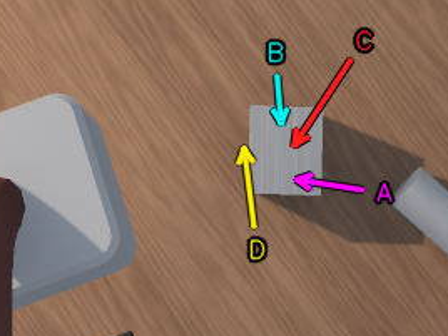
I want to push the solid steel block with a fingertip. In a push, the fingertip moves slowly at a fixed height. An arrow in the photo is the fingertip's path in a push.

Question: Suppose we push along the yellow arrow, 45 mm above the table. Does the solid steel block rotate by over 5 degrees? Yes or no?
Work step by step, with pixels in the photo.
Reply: The push goes from [254, 226] to [244, 148].
In the photo, it goes mostly up.
The center of mass is at [283, 150].
The push's line passes left of the center of mass.
Pushing up, left of the center of mass, turns it clockwise.
Answer: Yes
